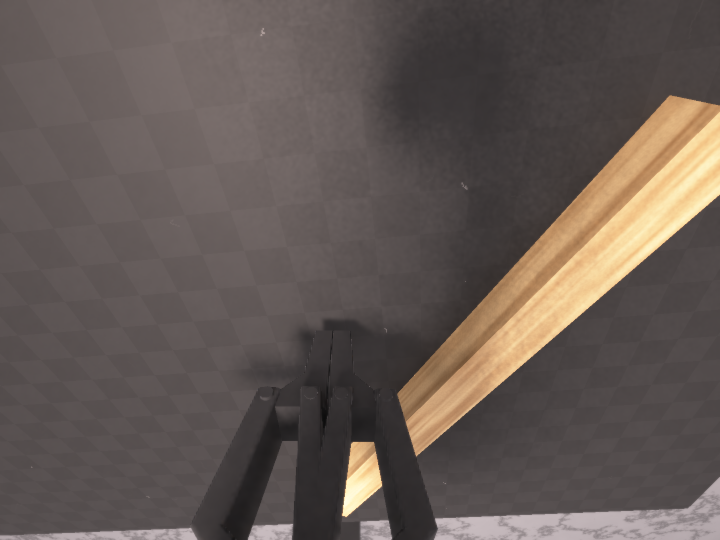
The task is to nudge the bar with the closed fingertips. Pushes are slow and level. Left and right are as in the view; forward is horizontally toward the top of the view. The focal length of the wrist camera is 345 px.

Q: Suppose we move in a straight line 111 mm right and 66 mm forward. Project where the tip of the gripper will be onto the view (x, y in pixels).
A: (662, 209)

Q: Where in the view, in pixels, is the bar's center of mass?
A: (446, 386)

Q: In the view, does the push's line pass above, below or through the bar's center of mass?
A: Above it

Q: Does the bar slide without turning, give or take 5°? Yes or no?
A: No
